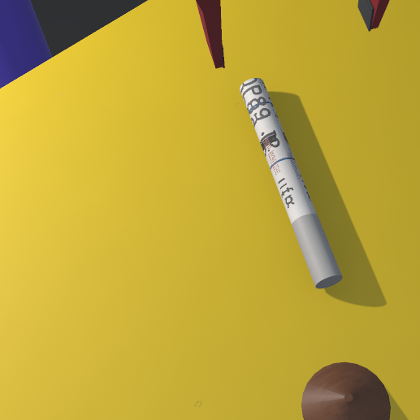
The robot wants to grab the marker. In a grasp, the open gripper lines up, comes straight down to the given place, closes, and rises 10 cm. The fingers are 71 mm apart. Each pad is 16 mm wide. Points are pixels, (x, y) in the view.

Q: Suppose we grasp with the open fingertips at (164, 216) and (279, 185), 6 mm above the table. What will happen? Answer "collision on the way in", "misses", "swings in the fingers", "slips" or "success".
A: collision on the way in
